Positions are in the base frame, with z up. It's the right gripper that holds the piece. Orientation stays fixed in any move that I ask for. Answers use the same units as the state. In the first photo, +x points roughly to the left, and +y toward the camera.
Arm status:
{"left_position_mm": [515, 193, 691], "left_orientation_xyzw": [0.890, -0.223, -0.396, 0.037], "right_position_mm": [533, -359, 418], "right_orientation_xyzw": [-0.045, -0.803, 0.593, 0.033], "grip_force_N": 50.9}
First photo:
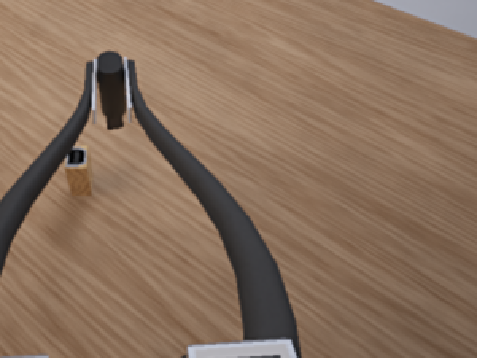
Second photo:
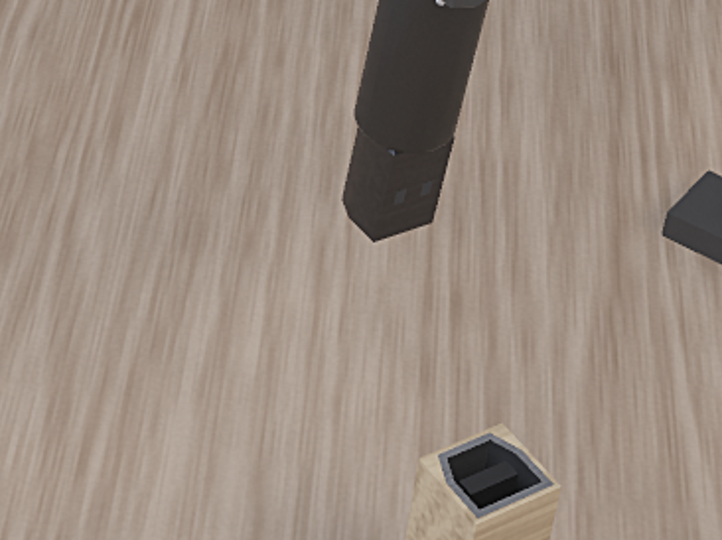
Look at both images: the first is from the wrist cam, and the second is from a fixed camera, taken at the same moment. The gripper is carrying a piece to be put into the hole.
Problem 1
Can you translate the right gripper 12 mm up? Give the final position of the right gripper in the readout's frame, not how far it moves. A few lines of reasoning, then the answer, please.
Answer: Now at [533, -359, 418]
Move by [0, 0, 12]
x: 533 + 0 = 533
y: -359 + 0 = -359
z: 418 + 12 = 430
=> [533, -359, 430]
